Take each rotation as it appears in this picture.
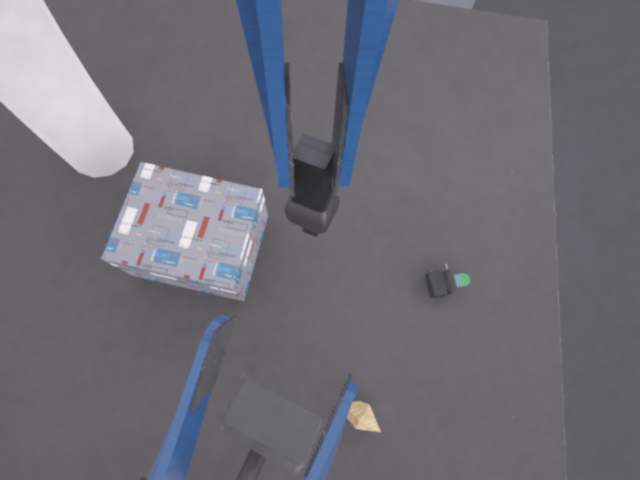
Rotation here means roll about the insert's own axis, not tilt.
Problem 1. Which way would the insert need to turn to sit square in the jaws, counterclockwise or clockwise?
counterclockwise

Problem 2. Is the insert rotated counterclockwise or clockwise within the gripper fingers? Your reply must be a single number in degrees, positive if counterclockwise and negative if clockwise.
-27
